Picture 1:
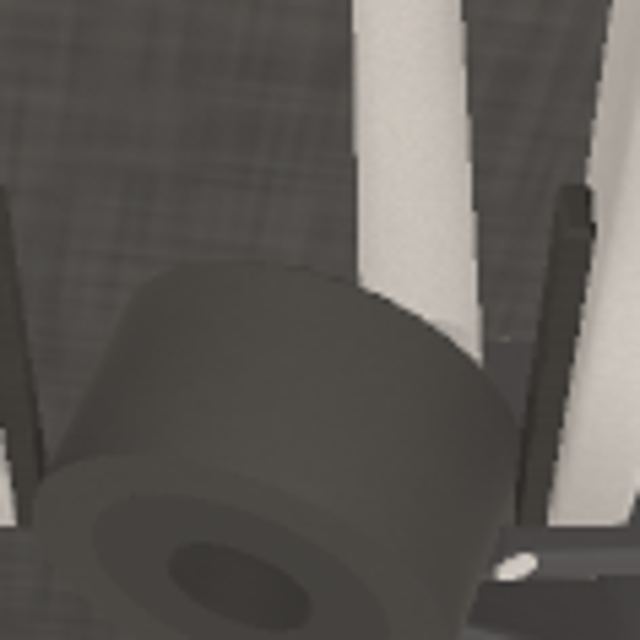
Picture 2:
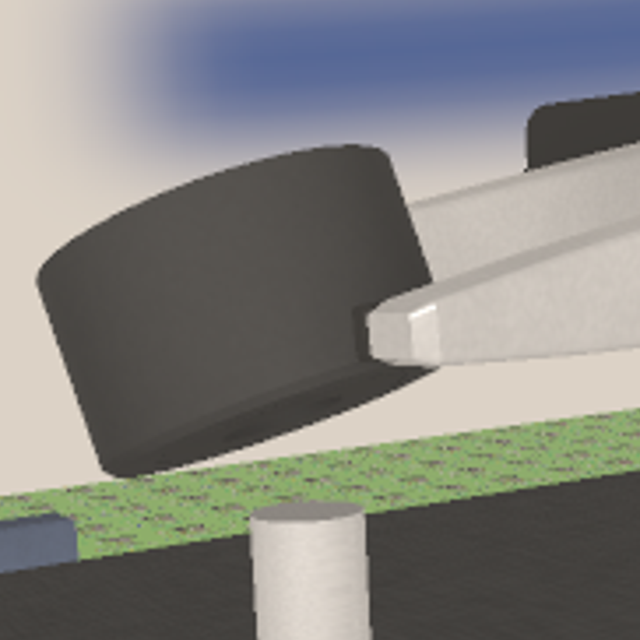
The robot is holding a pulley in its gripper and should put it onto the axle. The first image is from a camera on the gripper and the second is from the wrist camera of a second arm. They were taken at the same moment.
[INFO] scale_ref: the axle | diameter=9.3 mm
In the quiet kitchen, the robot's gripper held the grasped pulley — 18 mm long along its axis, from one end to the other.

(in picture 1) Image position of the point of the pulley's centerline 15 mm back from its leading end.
(252,556)

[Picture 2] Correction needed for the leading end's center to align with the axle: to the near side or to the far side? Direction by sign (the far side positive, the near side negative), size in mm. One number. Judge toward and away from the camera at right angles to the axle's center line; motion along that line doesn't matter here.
-8.7

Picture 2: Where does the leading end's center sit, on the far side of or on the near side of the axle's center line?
Far side

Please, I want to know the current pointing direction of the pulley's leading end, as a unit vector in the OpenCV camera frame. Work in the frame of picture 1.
[0.34, -0.83, 0.45]

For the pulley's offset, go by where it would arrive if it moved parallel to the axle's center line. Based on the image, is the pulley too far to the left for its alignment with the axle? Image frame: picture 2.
Yes

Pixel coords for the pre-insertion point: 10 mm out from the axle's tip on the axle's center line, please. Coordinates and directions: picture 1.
(425,461)

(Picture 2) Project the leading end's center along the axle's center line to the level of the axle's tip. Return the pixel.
(286,493)

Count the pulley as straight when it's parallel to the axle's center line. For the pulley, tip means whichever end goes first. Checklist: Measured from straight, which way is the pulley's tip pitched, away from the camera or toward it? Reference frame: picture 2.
The tip is pitched 13° toward the camera.

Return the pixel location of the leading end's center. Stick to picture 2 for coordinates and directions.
(282,419)

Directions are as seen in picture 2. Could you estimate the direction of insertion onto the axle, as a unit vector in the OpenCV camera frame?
[0.06, 0.98, 0.21]

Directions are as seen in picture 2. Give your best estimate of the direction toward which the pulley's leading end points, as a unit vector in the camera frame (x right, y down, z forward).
[0.33, 0.94, -0.02]

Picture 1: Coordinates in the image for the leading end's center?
(320,392)

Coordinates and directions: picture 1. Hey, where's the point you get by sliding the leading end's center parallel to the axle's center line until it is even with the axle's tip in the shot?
(320,325)

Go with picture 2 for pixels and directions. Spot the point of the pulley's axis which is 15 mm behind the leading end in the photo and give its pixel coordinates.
(224,255)

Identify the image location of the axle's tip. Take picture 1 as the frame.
(421,358)

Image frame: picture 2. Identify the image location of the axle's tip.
(306,511)

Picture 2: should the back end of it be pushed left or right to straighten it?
right

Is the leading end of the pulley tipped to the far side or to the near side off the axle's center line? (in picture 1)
Near side
